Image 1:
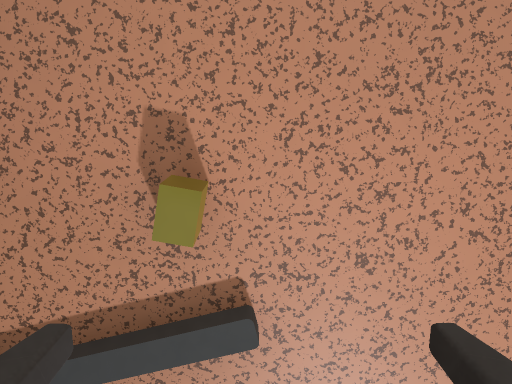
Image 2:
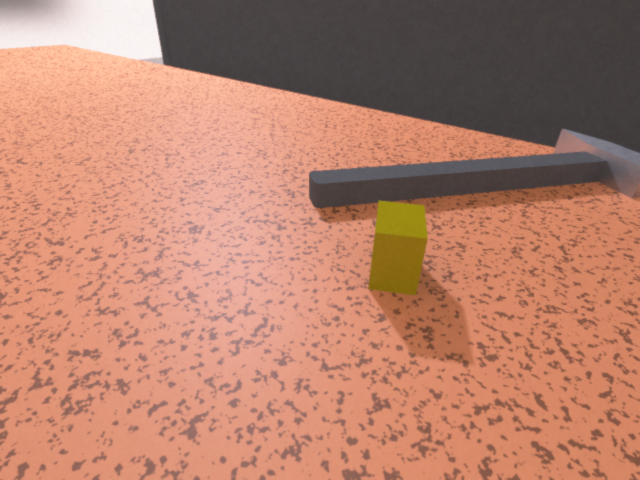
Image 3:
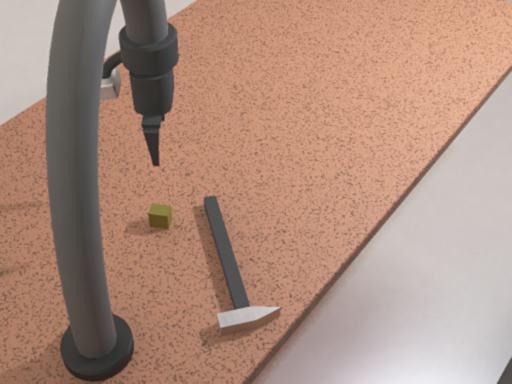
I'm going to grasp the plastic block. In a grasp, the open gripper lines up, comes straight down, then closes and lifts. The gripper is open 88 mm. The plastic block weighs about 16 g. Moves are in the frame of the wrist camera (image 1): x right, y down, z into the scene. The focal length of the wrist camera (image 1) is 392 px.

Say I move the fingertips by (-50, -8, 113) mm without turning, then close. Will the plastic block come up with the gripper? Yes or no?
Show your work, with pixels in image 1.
Open fingertips: (77, 243) and (243, 243)
Their height above the table: 16 mm
Way in: clear.
The fingers overlap it by 13 mm from their tips.
They only catch its edge, so the first finger pushes it aside.
Answer: No
